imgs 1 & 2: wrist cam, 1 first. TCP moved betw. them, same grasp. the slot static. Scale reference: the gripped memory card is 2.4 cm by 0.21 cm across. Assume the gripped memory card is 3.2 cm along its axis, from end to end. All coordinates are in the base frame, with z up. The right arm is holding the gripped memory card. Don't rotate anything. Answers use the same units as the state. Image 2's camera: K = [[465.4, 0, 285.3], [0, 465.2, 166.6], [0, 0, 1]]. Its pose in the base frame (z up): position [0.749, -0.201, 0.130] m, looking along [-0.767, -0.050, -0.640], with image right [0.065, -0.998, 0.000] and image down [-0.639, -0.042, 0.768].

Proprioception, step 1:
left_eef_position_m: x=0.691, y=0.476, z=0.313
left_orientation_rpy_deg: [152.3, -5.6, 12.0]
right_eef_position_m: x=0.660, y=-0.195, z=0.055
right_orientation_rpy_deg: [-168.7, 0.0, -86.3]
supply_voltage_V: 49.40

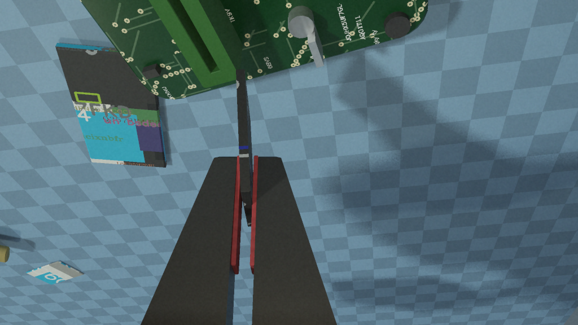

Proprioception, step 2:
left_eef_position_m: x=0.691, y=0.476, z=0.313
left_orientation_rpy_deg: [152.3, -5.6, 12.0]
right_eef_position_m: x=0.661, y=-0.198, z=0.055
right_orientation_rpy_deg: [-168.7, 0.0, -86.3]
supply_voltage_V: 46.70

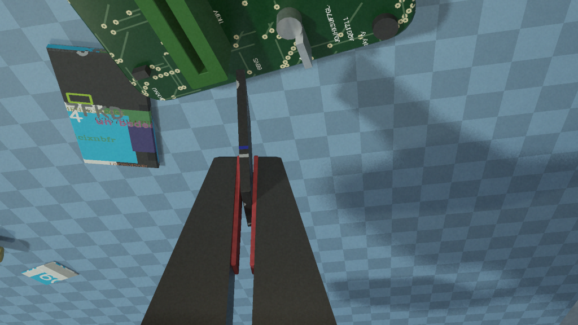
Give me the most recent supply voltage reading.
46.70 V
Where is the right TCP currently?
x=0.661, y=-0.198, z=0.055
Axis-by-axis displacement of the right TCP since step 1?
x=0.001, y=-0.003, z=0.000
